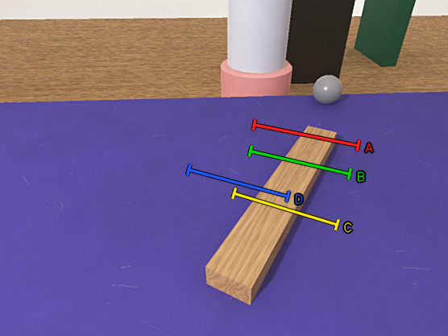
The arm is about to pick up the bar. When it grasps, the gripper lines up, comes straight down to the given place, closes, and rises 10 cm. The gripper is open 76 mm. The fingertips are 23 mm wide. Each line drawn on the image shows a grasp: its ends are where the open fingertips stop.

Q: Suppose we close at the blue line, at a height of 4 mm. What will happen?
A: A finger hits the bar on the way in.
